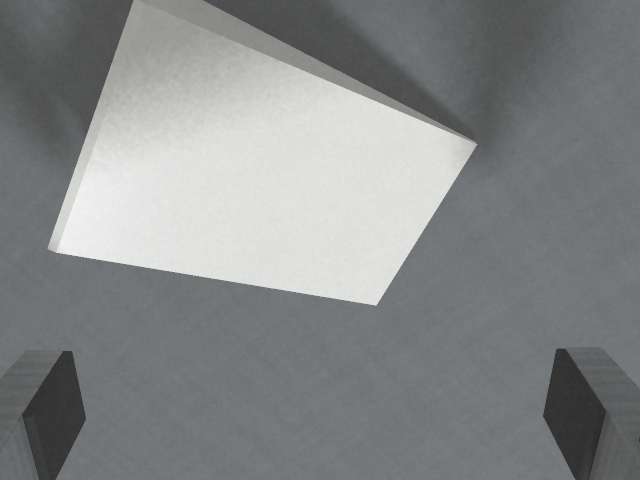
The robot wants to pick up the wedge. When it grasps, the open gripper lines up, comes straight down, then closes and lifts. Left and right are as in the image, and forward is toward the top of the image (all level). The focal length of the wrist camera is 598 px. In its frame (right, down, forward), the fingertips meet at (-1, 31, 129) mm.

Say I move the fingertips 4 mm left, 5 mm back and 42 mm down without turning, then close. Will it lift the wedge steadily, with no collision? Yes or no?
No

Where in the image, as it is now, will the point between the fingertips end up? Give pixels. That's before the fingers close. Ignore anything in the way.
(299, 305)
